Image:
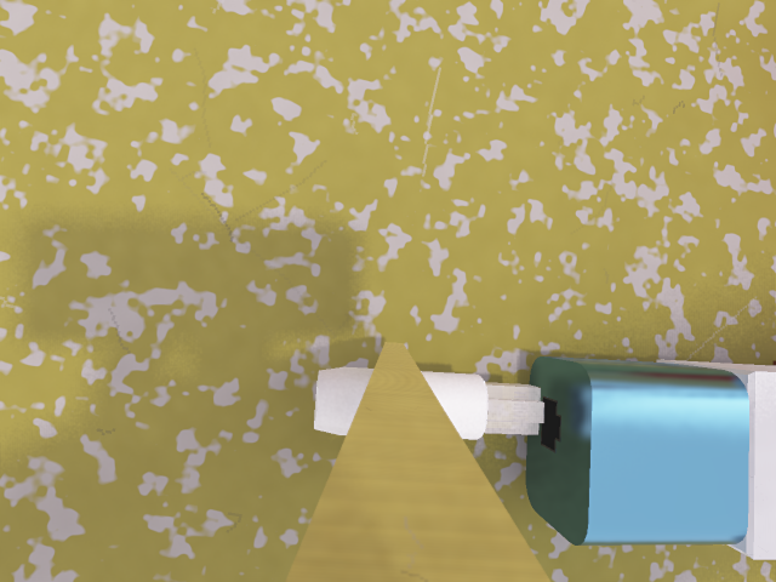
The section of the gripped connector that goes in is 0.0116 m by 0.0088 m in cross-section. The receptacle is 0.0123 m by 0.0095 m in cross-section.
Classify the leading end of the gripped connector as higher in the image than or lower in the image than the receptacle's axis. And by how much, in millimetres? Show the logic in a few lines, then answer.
Tip at (534, 408), receptacle at (548, 423)
Gap along the axis ≈ 5.9 mm
Pushed straight in, it lands at (555, 409)
Its miss has a component of 13.9 px up in the image
Scale that way ≈ 3.96 px/mm
Offset = 13.9 / 3.96 = 3.5 mm
Answer: higher, 3.5 mm
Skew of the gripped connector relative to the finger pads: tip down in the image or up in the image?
down
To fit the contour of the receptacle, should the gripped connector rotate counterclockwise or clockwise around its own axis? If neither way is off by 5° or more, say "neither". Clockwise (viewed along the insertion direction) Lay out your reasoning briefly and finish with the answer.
Across its tip, its midline runs from (533, 432) to (535, 386)
Matched to the receptacle, that would run from (532, 431) to (535, 386)
So it's rolled about 1° counterclockwise
Answer: neither
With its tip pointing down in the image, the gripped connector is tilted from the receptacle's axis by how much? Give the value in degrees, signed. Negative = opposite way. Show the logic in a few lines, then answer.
Tip at (534, 408)
50 mm back along its center line: (339, 400)
If it were straight, that would be at (338, 401)
The difference has a component of 1.3 px up in the image
At about 4.28 px/mm, that's 1.3 / 4.28 = 0.3 mm
Its rear end leans asin(0.3 / 50) = 0° that way
Answer: 0
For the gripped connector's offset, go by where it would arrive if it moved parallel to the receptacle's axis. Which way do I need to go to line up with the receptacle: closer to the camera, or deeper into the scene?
Deeper into the scene.
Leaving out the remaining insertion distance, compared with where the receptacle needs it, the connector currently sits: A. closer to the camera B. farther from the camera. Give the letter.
A
